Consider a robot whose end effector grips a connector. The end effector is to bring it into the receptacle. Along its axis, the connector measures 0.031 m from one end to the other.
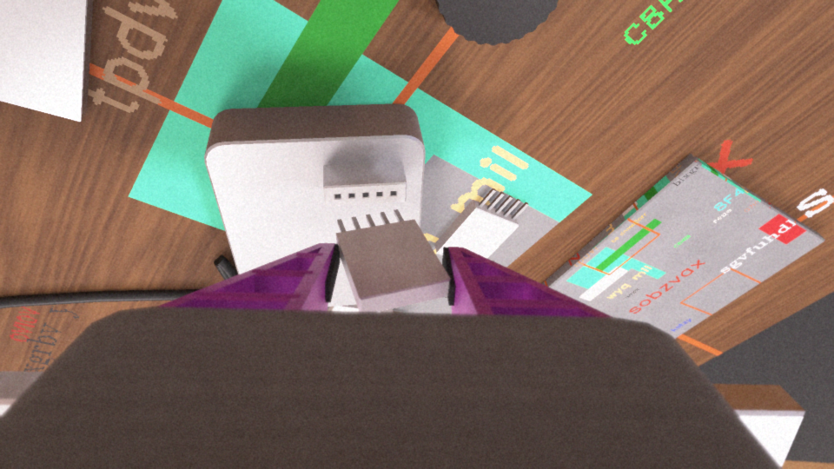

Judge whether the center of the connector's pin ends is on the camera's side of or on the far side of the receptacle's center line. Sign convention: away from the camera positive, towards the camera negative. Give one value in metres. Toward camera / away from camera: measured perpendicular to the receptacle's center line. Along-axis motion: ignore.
0.0000
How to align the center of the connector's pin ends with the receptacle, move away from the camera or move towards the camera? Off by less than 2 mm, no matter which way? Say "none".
none
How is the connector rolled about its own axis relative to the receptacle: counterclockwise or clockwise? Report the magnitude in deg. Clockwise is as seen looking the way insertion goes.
0.0 degrees
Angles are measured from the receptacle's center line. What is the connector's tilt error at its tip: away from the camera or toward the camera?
The tip is off by 10.8° away from the camera.
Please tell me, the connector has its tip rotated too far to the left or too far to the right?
Too far to the left.
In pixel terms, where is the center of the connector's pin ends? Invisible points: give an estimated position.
(367, 216)
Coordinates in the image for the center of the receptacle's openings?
(365, 195)
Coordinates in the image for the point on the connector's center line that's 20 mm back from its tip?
(390, 264)
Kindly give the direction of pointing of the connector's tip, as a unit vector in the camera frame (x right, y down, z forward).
[-0.31, -0.54, 0.78]
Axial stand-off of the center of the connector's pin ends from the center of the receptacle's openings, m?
0.0076 m
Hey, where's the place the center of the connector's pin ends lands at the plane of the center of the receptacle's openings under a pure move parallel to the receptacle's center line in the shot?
(365, 195)
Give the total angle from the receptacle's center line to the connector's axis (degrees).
15.4
